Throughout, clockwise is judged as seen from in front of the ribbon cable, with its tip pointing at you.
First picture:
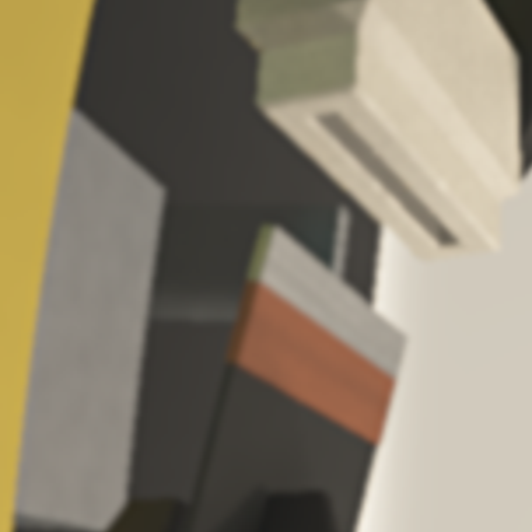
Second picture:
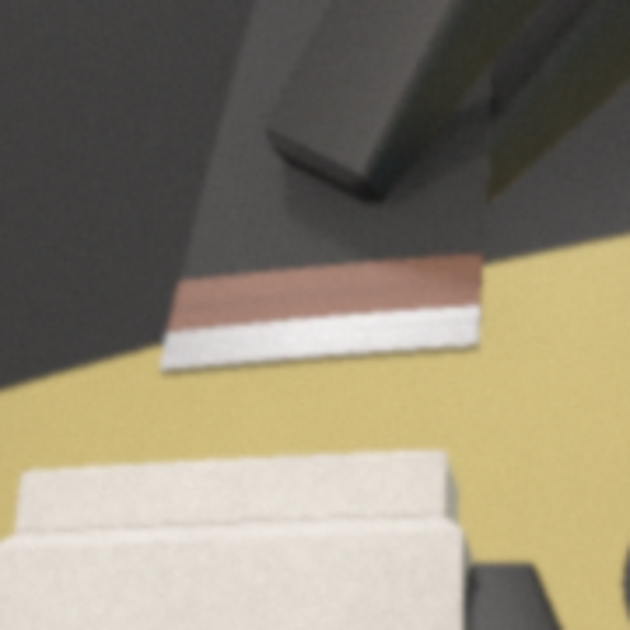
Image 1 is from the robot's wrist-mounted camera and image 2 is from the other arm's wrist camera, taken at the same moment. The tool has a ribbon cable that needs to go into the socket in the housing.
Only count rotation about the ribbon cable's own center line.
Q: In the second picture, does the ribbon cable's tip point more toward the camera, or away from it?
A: Toward
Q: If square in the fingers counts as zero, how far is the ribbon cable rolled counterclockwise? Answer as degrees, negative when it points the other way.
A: -11
